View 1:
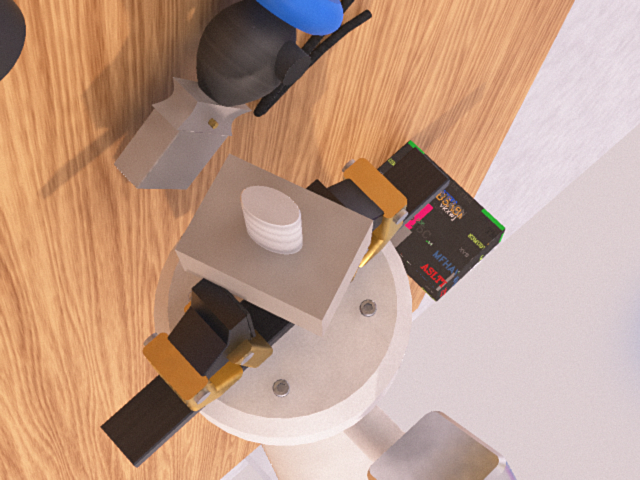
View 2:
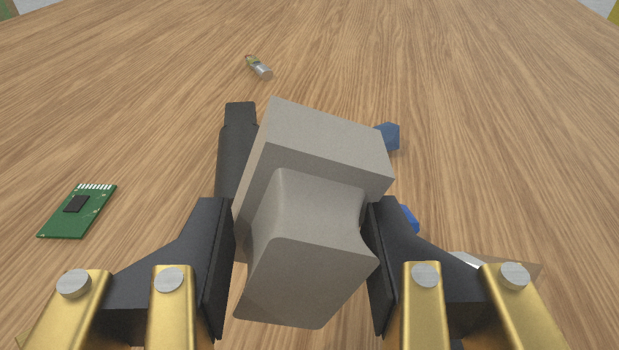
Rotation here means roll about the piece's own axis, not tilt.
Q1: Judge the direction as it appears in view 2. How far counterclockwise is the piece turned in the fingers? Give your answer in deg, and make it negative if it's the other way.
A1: -20

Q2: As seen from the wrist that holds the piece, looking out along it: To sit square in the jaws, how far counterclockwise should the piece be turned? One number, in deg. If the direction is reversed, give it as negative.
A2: 20

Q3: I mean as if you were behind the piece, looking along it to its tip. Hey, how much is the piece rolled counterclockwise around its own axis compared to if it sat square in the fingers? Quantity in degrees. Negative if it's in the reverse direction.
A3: -20

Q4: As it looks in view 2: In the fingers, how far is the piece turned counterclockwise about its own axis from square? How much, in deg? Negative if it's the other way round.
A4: -20
